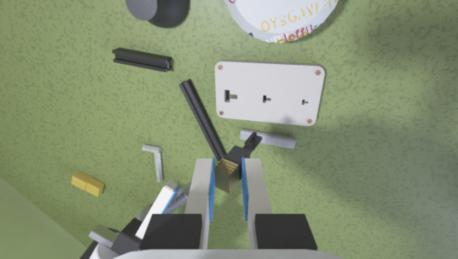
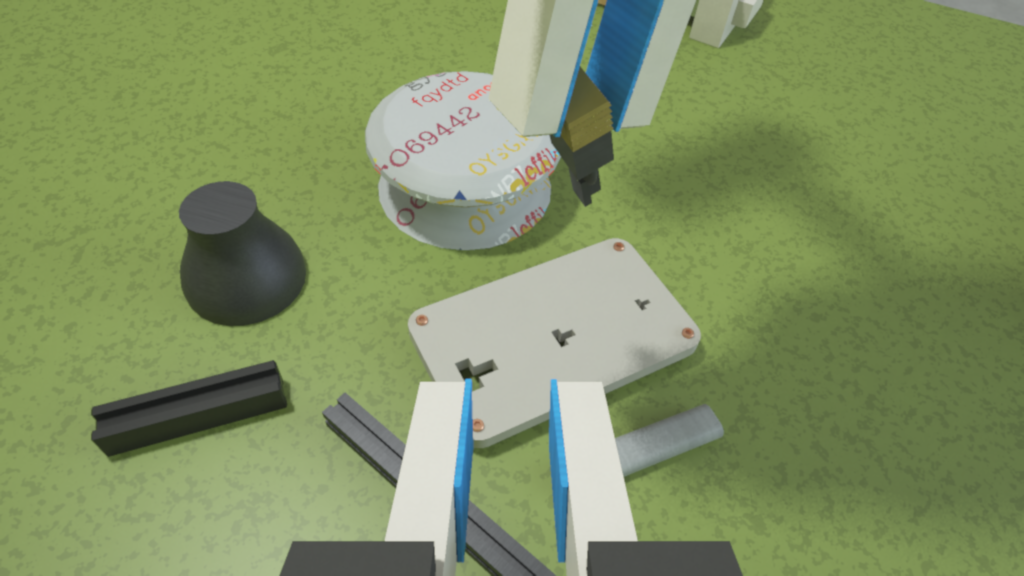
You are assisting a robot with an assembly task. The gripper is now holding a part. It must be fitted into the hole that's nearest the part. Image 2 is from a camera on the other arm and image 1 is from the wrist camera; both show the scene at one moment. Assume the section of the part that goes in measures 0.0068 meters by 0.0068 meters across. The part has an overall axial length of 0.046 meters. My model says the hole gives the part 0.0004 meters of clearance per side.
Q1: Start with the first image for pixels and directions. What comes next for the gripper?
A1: Tilt the part's tail end 18° right and 11° towards the camera, pivoting on its leading end. Shift the part 1.4 mm away from the camera. Then push it straight in.
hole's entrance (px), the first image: (266, 99)
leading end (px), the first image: (258, 136)
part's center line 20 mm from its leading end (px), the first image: (243, 154)
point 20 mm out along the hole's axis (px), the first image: (264, 108)
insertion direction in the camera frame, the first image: [0.22, -0.48, 0.85]
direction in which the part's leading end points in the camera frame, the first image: [0.53, -0.53, 0.66]
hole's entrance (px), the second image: (565, 335)
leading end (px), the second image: (589, 193)
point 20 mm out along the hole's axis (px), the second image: (571, 302)
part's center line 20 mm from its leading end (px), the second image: (582, 154)
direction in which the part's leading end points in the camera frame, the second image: [0.19, 0.38, 0.91]
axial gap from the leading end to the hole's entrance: 69.7 mm
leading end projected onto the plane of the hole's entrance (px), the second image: (562, 332)
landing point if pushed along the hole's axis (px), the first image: (266, 97)

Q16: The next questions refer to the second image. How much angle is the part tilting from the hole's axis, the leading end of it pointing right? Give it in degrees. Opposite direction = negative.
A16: 10

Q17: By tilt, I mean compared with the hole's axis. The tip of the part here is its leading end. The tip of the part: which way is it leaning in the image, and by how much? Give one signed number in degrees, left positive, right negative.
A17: -10°
